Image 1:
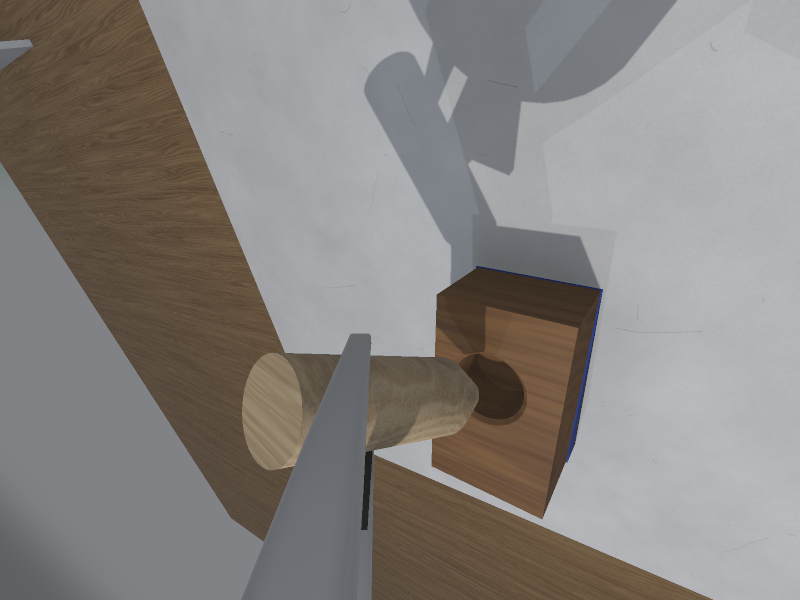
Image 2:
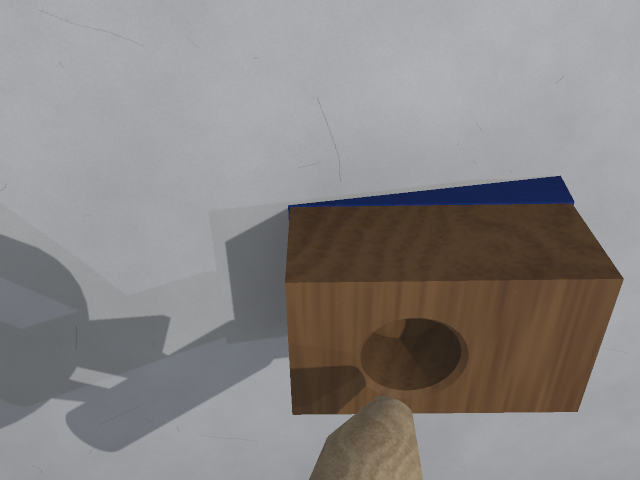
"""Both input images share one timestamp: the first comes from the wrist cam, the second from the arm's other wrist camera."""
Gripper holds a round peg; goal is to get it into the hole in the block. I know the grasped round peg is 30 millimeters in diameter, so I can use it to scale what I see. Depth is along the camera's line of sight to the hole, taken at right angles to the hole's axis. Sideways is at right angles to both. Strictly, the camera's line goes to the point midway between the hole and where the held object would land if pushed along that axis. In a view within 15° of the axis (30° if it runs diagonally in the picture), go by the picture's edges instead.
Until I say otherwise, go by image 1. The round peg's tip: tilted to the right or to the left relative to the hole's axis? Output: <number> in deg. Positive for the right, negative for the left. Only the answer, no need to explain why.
22
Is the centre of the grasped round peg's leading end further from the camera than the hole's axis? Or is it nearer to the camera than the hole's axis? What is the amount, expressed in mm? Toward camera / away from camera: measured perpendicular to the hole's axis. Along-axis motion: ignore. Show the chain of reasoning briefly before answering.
Image 1: tip at [466, 393], hole at [485, 389]
Image 2: tip at [392, 408], hole at [411, 360]
Let g be the gap along the axis, d the offset away from image 1's camera, and s the offset to the right in image 1
s ≈ -5.2 mm
In image 1 it looks 6.8 mm out along the axis: 0.64 g + 0.77 d + 0.02 s = 6.8
In image 2 it looks -8.3 mm across the axis (right is positive): 0.78 d + 0.63 s = -8.3
Solving: g = 18.5 mm, d = -6.4 mm
Final answer: 6.4 mm nearer
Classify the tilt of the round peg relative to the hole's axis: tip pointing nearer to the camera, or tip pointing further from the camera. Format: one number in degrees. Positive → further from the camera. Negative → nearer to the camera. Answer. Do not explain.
16
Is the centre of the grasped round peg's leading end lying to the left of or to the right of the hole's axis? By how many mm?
5.2 mm left
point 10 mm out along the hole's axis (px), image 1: [476, 400]
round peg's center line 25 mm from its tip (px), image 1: [428, 397]
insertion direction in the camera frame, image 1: [0.56, -0.35, 0.75]
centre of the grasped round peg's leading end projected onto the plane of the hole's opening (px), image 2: [387, 364]
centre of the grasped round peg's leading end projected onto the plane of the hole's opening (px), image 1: [483, 373]
